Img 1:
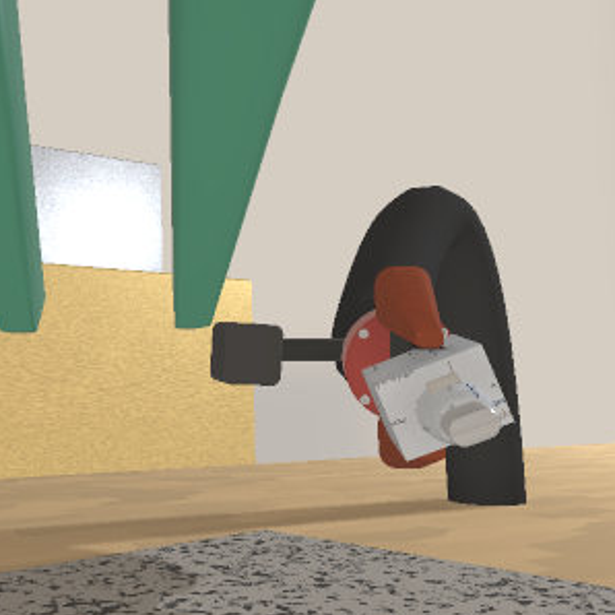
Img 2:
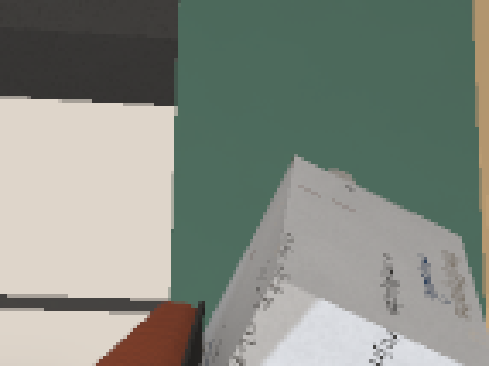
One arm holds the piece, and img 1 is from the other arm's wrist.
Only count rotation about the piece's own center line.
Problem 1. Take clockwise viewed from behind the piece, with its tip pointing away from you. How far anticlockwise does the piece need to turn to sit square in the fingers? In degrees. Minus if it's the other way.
21
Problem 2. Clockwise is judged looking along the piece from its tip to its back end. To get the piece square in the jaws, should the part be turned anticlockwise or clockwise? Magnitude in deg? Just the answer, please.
21° clockwise
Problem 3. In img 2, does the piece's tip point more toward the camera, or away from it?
away
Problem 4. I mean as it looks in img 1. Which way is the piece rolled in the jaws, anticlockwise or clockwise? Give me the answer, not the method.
anticlockwise
